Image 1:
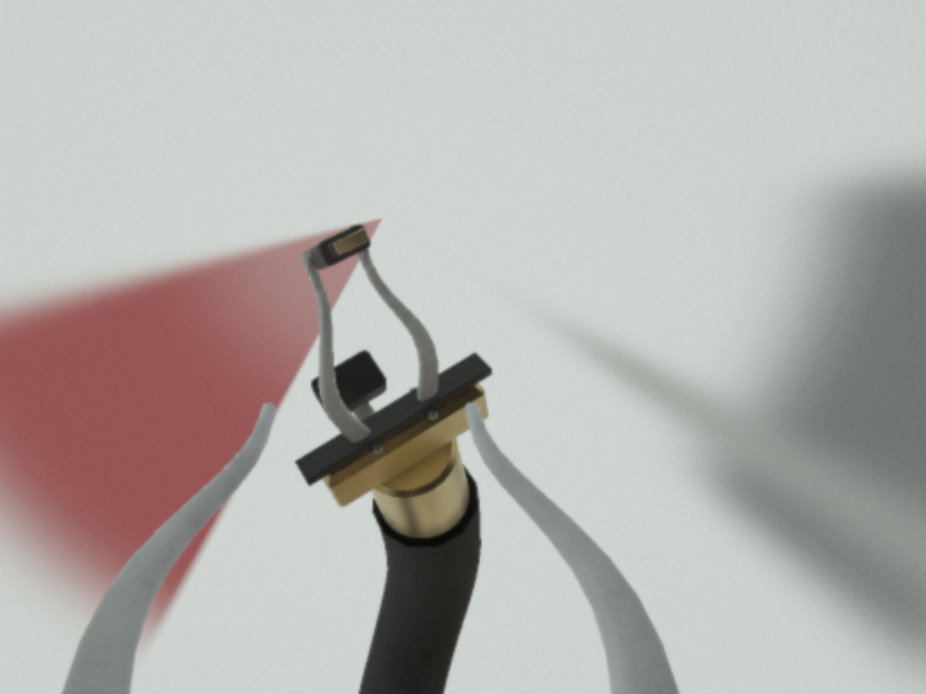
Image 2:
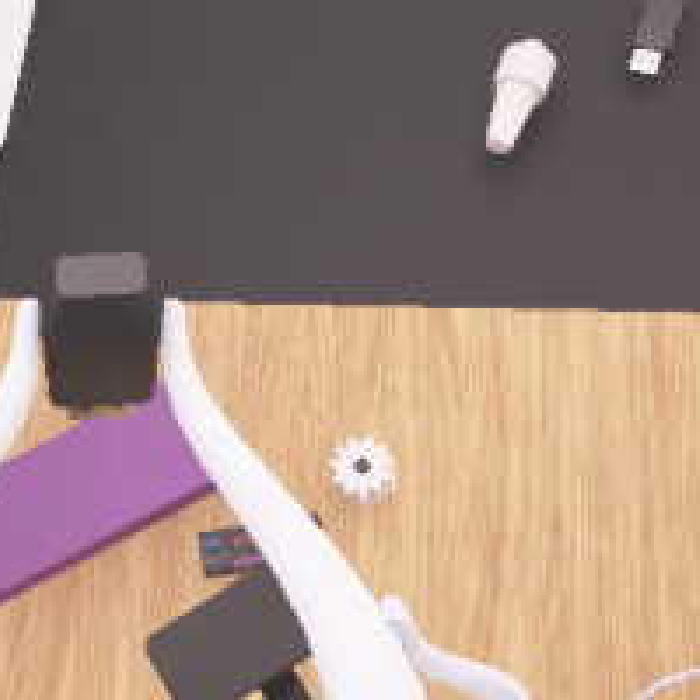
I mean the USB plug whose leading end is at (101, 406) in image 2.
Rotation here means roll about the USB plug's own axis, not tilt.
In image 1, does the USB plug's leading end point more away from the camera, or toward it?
Toward
